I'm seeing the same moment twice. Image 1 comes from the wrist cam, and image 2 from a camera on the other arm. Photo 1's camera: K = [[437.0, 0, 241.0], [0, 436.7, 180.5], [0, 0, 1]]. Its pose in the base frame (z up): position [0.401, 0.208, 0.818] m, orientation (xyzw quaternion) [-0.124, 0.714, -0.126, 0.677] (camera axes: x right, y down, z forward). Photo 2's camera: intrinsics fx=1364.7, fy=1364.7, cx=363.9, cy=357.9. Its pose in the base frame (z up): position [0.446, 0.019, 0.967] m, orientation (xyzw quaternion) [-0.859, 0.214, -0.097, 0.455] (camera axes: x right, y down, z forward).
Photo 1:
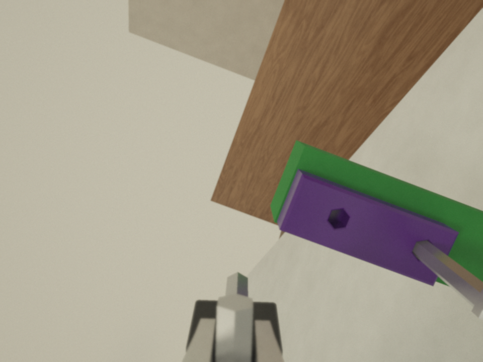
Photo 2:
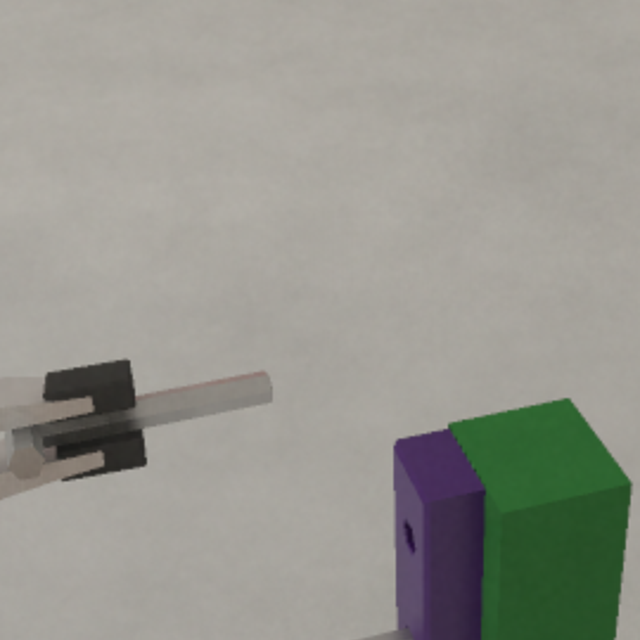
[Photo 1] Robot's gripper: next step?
Roll the grasped hex key 19° clockwise, as seen from its rear end. Move the grasped hex key 36.7 mm right and 2.3 mm closer to the camera. Then push it straight in.
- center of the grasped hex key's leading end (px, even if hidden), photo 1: (237, 282)
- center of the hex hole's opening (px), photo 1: (339, 219)
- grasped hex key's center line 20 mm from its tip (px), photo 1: (235, 314)
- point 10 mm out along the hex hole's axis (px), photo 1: (345, 227)
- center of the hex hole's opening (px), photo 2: (409, 536)
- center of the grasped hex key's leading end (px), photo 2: (269, 386)
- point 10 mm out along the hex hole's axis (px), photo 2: (363, 547)
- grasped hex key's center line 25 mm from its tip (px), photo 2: (150, 409)
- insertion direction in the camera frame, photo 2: [0.96, -0.19, 0.23]
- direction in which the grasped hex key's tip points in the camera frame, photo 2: [0.96, -0.19, 0.23]
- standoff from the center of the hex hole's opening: 22.0 mm
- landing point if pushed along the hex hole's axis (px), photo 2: (370, 366)
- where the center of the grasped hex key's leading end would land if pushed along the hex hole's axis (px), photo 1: (238, 257)
